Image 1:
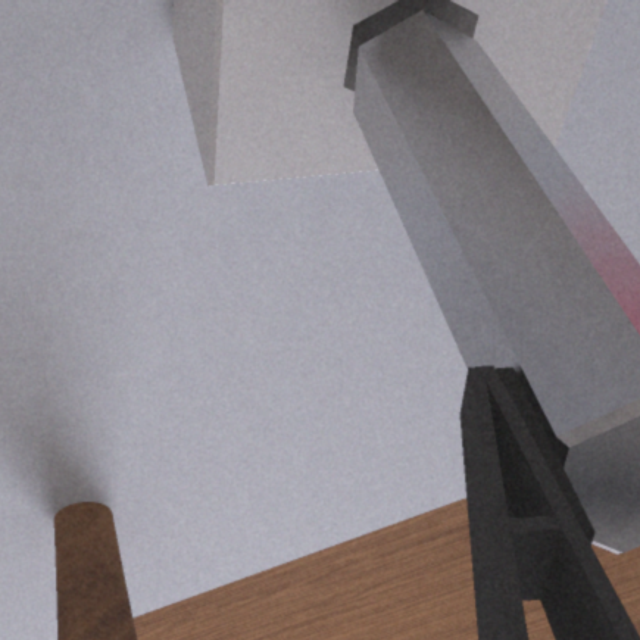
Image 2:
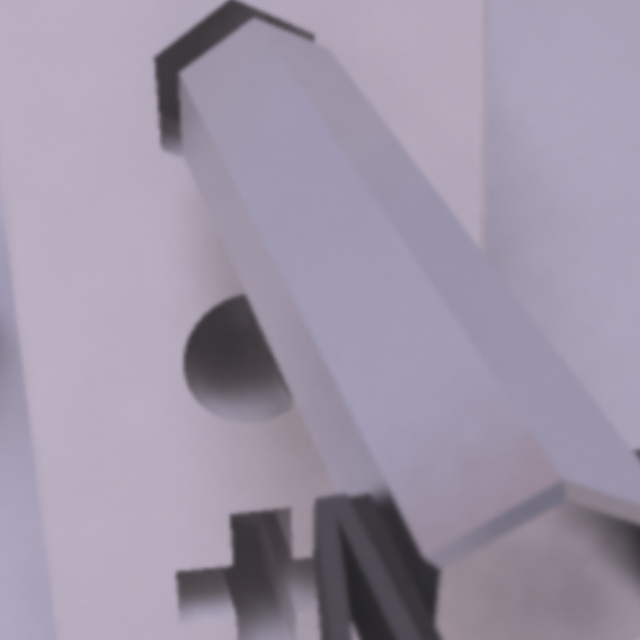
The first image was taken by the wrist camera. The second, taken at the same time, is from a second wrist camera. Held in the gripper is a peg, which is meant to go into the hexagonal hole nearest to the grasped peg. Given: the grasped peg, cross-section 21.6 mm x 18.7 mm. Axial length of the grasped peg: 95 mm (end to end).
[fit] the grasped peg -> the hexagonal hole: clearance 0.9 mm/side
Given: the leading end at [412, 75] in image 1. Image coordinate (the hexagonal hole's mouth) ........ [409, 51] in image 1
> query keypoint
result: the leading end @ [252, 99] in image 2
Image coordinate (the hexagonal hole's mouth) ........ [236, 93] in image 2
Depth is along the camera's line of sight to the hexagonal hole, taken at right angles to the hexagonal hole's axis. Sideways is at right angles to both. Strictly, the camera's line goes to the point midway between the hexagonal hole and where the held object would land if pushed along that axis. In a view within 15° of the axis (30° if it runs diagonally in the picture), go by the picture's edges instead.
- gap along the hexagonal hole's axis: 6.1 mm
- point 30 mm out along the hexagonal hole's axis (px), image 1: [464, 176]
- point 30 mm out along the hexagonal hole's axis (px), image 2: [273, 132]
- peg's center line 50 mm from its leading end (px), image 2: [369, 296]
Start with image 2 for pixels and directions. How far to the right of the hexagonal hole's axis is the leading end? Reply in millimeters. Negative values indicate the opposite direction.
1.2
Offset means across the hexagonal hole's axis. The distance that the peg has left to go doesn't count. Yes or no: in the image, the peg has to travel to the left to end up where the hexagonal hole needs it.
Yes
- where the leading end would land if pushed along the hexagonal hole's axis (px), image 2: [245, 92]
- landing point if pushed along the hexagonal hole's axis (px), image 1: [402, 51]
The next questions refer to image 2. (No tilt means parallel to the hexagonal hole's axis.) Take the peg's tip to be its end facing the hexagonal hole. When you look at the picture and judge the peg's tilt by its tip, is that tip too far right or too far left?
The tip is too far left.
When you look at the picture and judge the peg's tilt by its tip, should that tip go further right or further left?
The tip should go further right.
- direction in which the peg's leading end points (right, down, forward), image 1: [-0.06, -0.62, 0.78]
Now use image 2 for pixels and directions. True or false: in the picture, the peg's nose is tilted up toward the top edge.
True
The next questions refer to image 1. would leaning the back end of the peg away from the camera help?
yes
